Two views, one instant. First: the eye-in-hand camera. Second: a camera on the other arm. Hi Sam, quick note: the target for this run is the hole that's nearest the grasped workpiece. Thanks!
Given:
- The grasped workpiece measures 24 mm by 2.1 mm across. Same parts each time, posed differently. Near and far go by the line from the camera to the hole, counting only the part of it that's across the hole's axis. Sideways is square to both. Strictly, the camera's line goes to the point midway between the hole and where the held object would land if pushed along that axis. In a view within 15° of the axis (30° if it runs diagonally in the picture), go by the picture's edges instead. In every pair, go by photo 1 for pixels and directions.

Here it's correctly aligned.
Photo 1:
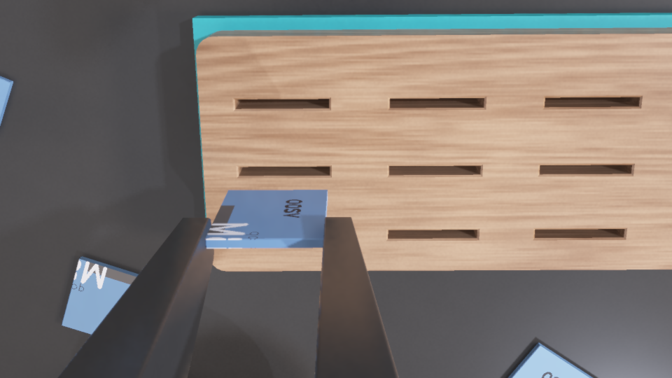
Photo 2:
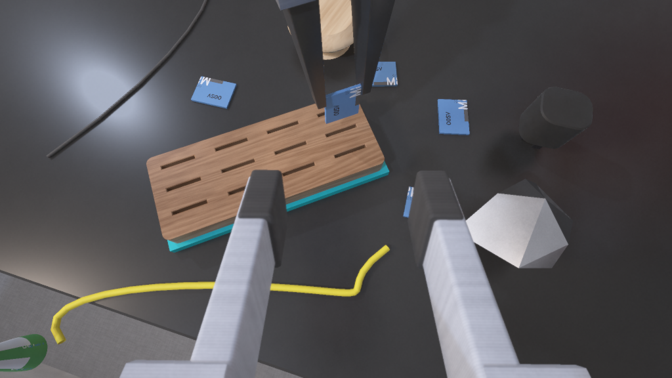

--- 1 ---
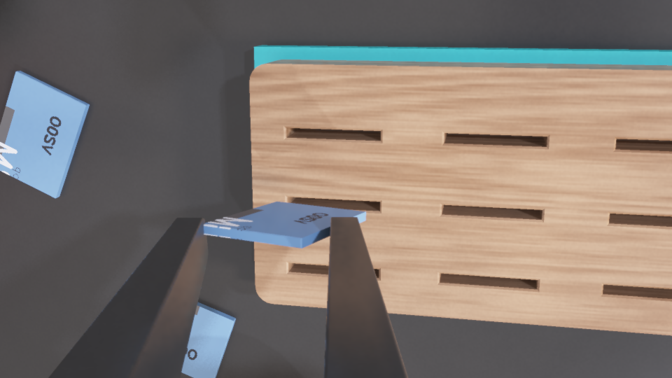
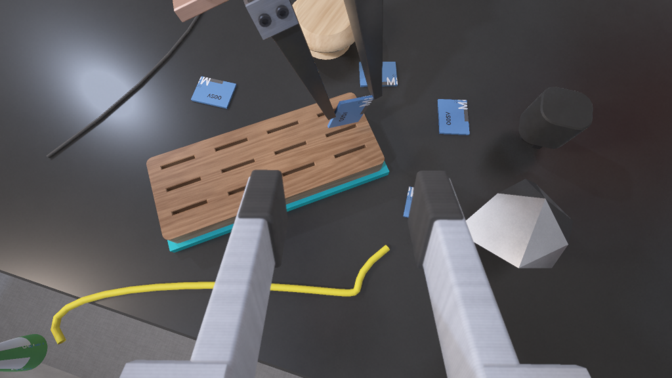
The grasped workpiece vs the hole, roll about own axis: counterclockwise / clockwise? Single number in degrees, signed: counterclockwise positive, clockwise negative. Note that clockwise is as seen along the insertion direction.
0

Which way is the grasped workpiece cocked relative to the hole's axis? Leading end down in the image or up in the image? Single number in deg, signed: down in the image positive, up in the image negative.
+5

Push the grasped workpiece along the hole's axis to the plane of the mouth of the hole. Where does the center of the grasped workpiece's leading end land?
x=331, y=197

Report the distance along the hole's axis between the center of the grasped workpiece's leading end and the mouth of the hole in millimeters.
12.7 mm

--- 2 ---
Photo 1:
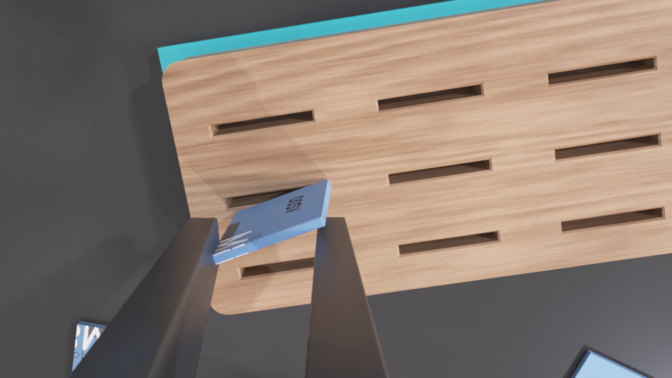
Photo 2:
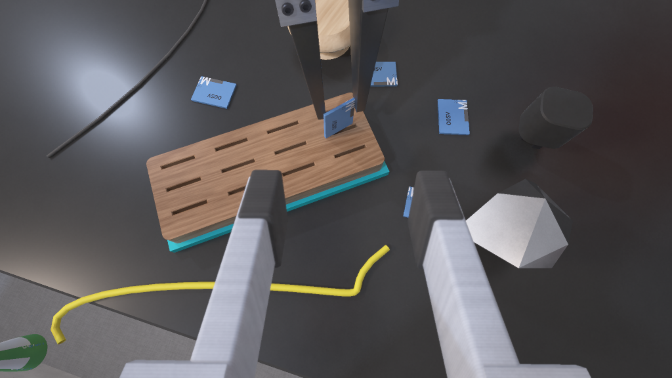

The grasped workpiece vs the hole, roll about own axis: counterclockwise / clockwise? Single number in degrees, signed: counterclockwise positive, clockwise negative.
+12

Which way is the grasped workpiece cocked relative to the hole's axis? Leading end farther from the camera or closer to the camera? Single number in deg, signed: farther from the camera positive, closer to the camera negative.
0

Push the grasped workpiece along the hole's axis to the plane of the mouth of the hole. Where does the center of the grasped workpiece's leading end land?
x=283, y=198

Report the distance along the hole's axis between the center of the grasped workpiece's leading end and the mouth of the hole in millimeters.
0.3 mm
